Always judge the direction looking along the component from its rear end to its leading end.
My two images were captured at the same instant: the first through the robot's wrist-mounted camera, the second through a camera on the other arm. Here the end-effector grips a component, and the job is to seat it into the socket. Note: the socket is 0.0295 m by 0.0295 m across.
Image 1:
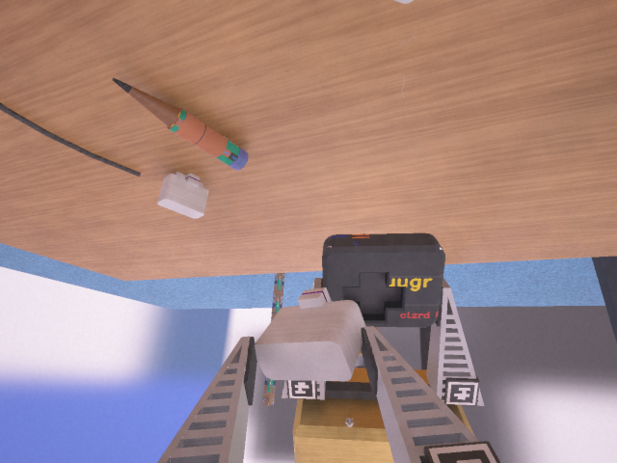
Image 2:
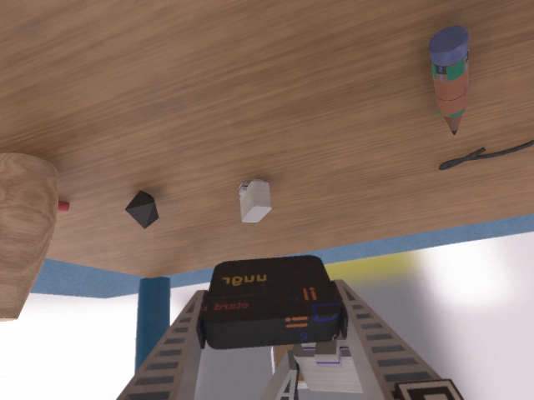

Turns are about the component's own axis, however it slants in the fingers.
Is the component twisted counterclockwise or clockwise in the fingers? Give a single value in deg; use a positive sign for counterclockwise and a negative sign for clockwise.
19
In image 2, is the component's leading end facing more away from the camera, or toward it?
Toward
